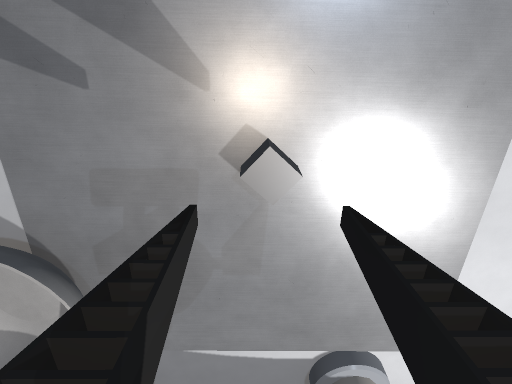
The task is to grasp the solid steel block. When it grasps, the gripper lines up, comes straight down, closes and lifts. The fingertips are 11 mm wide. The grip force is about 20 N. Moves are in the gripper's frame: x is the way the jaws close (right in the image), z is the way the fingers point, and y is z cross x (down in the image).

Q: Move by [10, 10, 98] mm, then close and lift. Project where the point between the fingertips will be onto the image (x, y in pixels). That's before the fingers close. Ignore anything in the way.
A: [275, 167]

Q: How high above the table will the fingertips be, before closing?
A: 11 mm

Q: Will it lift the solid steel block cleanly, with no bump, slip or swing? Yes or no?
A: Yes

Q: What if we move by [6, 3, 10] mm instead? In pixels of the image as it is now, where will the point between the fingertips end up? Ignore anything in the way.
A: [279, 210]

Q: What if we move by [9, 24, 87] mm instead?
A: [273, 189]
